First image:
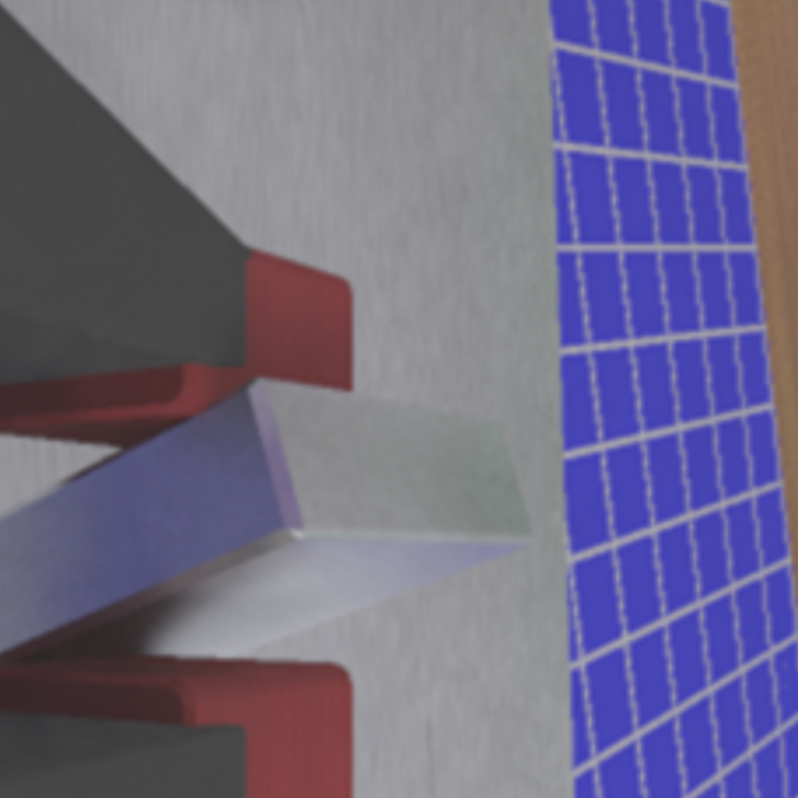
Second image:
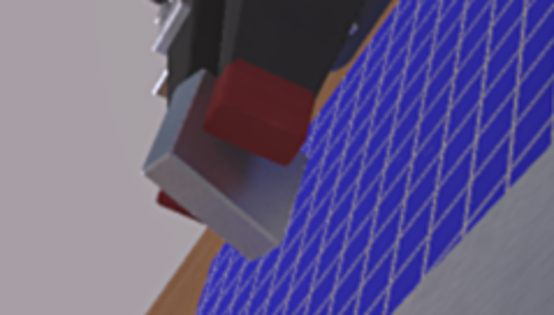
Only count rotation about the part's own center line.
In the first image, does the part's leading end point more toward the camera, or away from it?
Away
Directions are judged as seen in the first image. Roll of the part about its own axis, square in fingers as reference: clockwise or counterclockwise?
Counterclockwise
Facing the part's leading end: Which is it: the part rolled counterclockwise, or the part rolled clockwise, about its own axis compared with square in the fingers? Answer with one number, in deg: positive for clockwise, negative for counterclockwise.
+18
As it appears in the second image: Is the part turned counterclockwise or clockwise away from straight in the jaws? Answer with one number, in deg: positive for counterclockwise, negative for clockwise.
-18
